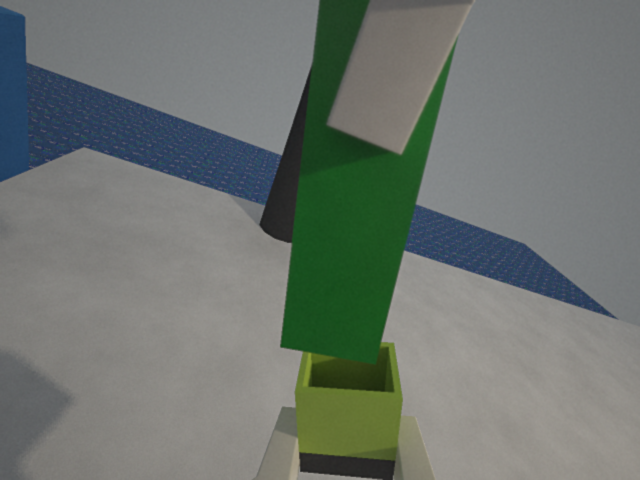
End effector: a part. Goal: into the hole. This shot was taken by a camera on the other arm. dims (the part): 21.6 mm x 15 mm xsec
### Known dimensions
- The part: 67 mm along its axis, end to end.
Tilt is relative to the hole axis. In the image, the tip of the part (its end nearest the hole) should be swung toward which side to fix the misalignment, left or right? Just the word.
right
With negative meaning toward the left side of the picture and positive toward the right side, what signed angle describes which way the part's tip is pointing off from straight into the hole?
-9°
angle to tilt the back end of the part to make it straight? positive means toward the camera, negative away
+4°
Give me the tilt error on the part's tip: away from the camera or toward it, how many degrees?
Toward the camera, 4°
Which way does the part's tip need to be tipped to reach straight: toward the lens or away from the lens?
Away from the lens, by 4°.
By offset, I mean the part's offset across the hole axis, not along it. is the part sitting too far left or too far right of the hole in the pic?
too far left
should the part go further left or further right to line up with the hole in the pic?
further right
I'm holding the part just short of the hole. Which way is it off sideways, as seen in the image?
Left.
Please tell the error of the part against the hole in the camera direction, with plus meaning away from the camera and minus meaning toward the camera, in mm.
-1.8 mm
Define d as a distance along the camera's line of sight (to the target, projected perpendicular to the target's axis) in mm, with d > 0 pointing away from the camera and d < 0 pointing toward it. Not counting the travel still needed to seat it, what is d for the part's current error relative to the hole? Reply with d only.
-1.8
